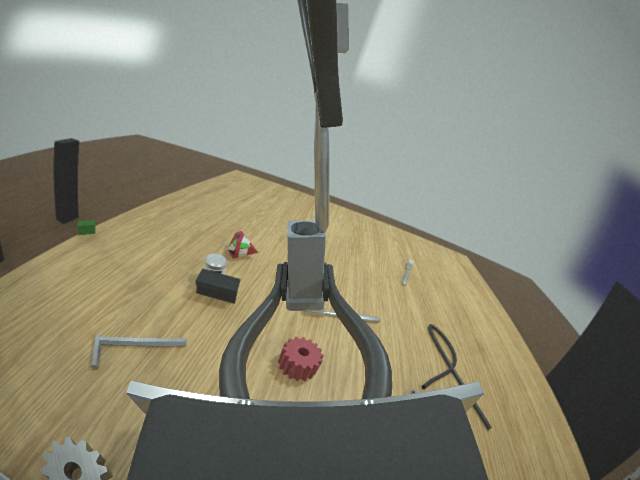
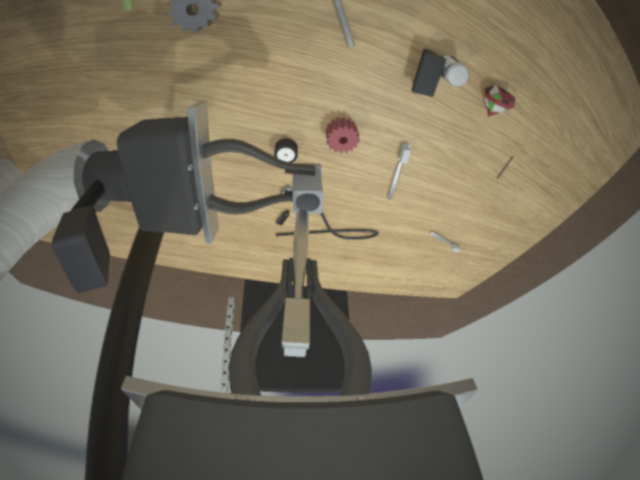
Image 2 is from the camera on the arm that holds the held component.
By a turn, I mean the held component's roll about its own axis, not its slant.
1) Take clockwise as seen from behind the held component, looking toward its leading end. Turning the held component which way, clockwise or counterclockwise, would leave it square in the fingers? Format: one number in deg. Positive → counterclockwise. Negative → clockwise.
2
